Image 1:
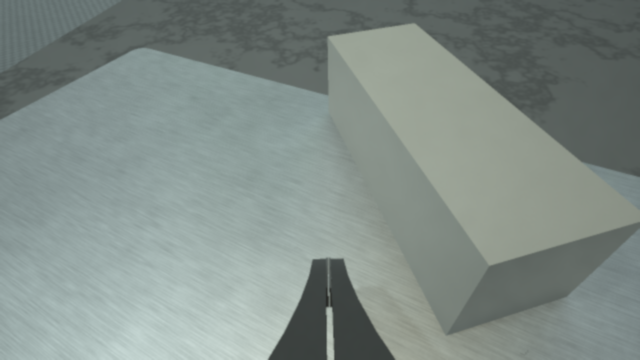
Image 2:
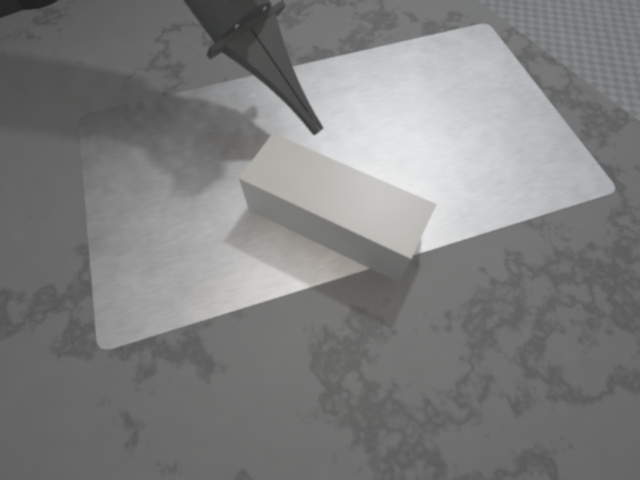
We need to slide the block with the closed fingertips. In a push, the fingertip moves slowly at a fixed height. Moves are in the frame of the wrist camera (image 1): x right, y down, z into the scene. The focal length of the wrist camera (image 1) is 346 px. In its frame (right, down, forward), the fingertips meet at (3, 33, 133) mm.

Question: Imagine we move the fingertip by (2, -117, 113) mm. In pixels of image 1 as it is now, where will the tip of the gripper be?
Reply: (327, 62)

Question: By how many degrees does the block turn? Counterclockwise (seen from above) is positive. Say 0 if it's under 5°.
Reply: 0

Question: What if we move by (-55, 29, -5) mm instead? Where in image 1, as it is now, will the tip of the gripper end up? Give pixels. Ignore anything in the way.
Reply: (180, 348)

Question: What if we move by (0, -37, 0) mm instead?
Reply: (328, 168)

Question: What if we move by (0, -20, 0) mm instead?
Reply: (328, 213)

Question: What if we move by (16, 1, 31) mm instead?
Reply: (360, 250)

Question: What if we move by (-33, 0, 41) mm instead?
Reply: (261, 245)

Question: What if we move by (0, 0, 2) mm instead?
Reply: (328, 264)

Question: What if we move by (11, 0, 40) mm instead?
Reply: (348, 245)
